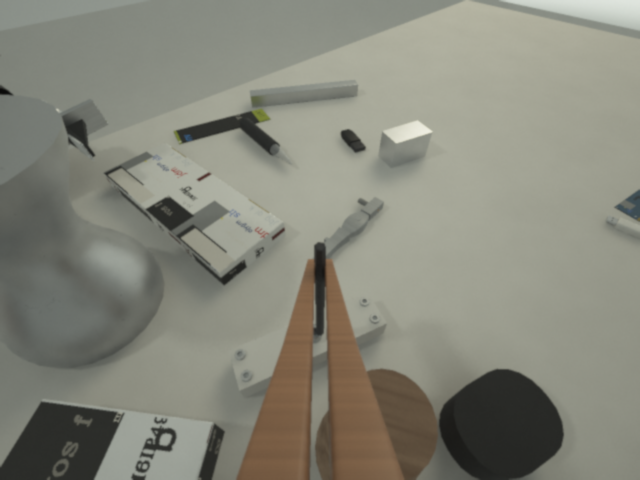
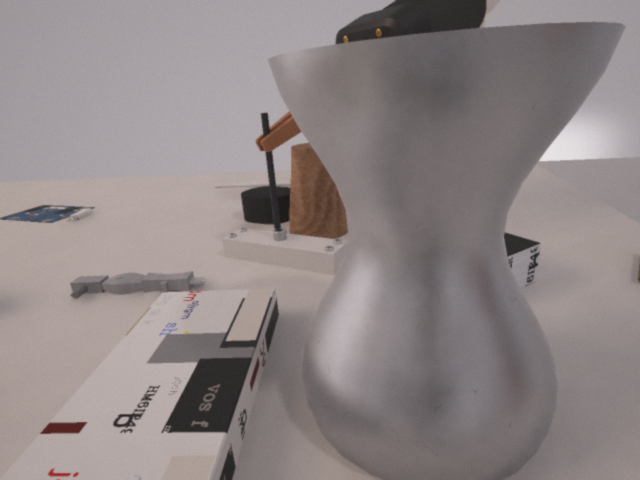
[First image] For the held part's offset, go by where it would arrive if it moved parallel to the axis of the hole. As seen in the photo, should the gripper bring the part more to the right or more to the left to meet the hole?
It should bring it more to the left.
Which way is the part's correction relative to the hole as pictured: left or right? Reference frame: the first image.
Left
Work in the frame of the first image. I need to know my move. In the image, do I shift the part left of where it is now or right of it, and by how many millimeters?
Left of it, 3.5 mm
